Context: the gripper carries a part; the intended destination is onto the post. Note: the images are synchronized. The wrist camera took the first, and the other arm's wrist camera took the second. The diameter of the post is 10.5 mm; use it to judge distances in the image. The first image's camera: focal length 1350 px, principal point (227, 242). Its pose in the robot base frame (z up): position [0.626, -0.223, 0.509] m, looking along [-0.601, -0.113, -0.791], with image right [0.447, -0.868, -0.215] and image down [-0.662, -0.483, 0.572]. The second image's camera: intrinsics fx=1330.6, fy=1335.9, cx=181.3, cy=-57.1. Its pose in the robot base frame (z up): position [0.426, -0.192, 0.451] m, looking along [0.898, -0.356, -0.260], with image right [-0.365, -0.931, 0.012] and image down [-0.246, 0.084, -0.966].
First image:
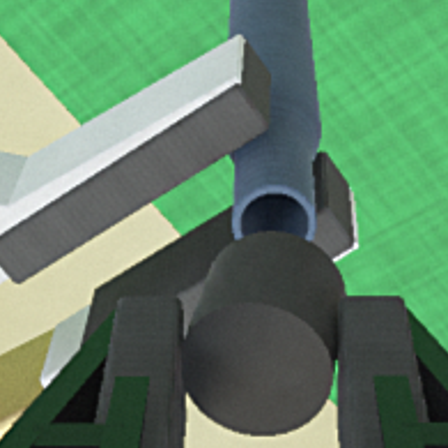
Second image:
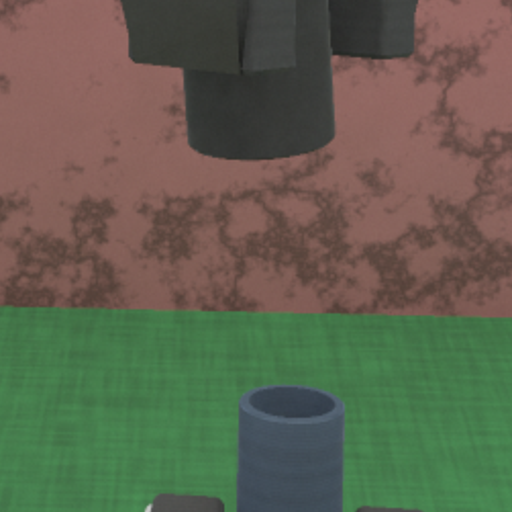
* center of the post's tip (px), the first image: (274, 224)
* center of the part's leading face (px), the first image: (276, 293)
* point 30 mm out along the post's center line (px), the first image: (277, 351)
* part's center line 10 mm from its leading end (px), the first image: (263, 342)
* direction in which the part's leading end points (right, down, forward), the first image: [0.16, -0.45, 0.88]
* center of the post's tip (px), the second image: (291, 402)
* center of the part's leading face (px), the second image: (261, 139)
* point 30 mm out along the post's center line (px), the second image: (299, 100)
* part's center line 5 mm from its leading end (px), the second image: (258, 91)
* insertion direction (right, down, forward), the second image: [-0.02, 1.00, 0.01]
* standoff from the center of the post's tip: 25.6 mm
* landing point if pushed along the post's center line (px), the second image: (255, 391)
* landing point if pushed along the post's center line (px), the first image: (273, 191)
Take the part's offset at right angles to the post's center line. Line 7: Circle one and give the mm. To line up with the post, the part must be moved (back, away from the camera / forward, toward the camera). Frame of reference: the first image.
Back, away from the camera, 4.4 mm
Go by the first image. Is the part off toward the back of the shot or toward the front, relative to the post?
Toward the front
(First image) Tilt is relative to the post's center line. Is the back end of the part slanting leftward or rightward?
It slants leftward.
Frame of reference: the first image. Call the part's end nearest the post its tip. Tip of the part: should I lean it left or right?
Left.
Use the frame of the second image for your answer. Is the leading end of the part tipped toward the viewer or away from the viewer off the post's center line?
away
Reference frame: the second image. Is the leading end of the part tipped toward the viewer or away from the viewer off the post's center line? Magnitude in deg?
7° away
